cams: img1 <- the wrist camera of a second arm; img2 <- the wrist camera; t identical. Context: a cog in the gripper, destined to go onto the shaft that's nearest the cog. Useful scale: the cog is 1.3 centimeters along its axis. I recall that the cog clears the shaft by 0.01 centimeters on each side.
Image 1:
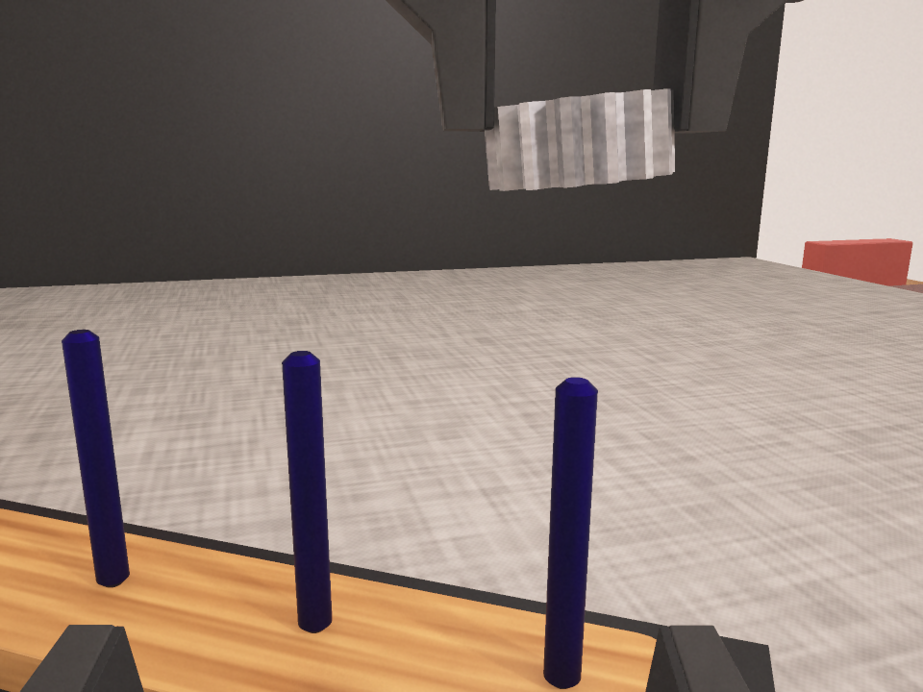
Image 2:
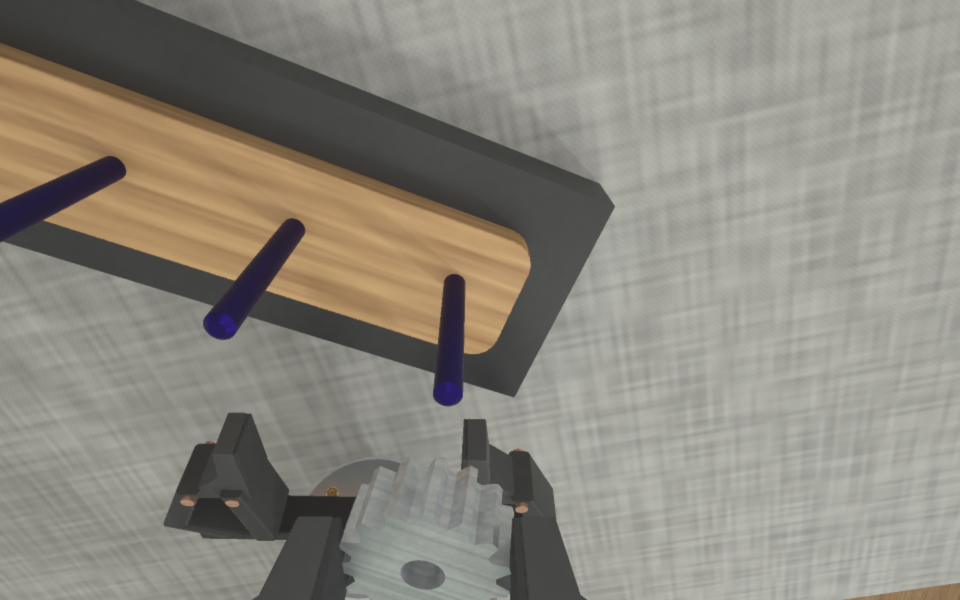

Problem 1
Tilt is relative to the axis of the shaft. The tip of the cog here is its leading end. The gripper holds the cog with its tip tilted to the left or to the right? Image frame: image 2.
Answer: The tip is tilted to the right.

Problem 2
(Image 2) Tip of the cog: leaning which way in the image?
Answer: Right

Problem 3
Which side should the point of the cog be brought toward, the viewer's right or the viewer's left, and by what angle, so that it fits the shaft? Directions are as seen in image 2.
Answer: The viewer's left, 6.0°

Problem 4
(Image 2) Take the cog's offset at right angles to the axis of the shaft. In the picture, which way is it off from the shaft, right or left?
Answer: left
